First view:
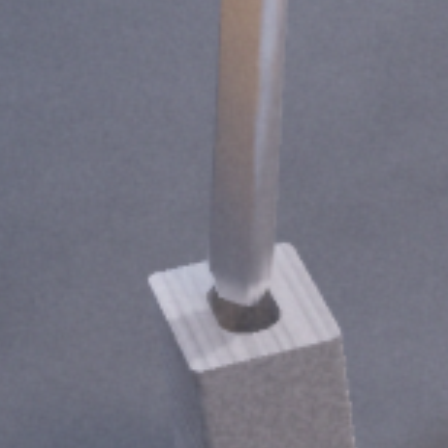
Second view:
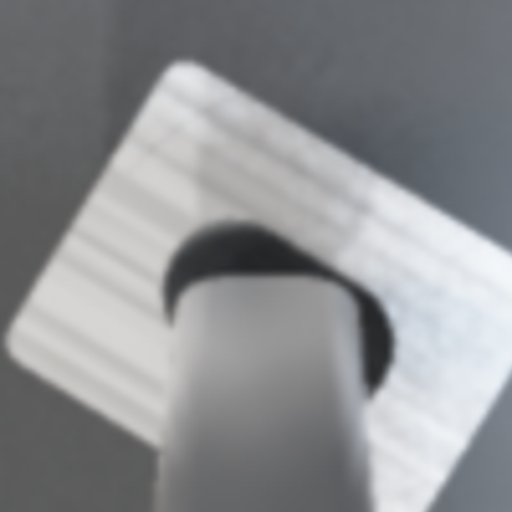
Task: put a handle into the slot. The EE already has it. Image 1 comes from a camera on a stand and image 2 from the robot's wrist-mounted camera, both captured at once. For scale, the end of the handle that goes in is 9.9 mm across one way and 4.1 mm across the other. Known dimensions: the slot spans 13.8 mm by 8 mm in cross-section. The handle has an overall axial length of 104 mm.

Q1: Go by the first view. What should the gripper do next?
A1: Tilt the handle's tail end 10 degrees to the left and 14 degrees toward the viewer, pivoting on its leading end. Turn it 31 degrees clockwise, as seen from its tail end. Then guide it straight in.
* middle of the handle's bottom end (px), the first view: (238, 299)
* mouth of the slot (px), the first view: (243, 305)
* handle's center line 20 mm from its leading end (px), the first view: (246, 147)
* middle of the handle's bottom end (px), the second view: (266, 297)
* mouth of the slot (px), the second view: (278, 318)
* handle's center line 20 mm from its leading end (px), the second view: (265, 408)
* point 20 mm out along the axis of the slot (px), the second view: (253, 309)
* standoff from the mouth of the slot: 1.7 mm
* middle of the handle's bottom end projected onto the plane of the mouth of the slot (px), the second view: (268, 298)
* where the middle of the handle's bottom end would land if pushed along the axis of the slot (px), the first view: (240, 310)
